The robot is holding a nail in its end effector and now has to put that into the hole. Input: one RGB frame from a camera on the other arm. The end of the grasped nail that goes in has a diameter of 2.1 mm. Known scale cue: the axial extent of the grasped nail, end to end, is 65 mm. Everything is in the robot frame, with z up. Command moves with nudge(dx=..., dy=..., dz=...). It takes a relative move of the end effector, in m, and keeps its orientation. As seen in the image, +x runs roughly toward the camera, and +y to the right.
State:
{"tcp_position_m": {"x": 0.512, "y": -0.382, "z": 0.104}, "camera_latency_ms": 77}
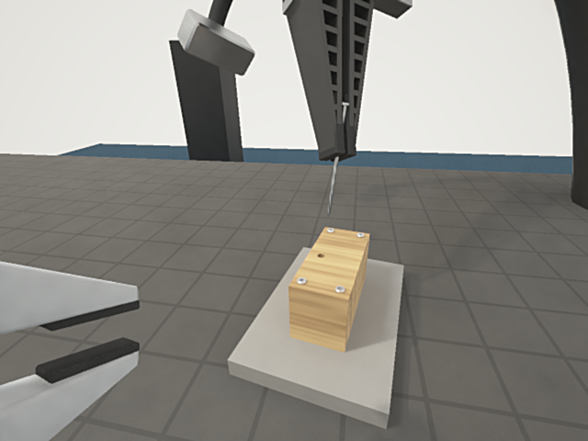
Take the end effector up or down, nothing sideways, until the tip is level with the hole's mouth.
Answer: nudge(dx=0.000, dy=0.000, dz=-0.022)
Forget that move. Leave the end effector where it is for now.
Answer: nudge(dx=0.000, dy=0.000, dz=0.000)
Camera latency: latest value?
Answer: 77 ms
